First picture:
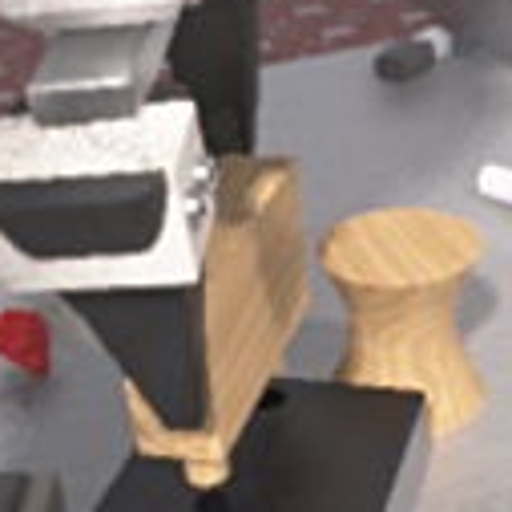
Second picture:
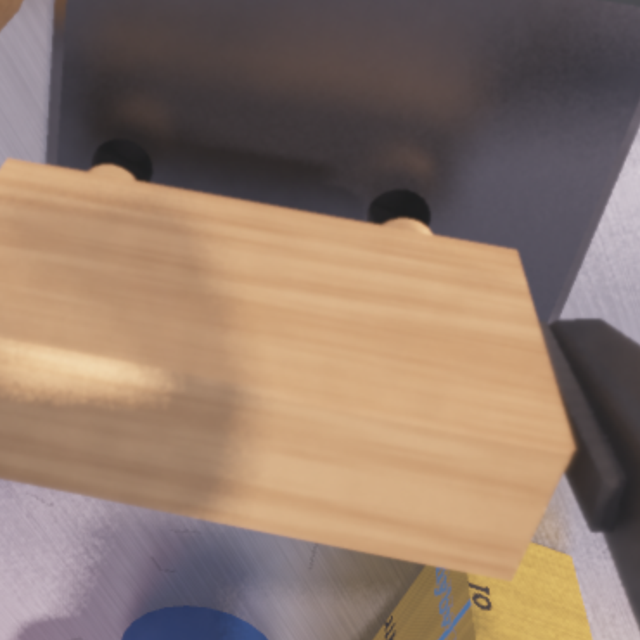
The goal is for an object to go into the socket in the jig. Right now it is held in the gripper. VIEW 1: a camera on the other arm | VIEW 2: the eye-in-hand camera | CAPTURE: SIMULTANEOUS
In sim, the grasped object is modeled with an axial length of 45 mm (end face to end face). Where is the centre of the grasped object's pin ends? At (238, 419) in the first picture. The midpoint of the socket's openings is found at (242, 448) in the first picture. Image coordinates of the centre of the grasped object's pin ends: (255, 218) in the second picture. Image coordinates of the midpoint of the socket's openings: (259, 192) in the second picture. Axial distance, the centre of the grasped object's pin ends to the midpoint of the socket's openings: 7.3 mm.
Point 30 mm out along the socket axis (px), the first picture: (225, 322)
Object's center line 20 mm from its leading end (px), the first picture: (226, 334)
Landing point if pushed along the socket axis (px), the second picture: (259, 192)
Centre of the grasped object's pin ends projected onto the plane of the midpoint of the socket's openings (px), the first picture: (242, 448)
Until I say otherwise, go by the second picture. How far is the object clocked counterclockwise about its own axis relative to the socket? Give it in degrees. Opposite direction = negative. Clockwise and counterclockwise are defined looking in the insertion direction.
0.0
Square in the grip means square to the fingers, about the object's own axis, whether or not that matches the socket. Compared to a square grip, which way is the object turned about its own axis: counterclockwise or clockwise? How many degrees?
10.5° clockwise
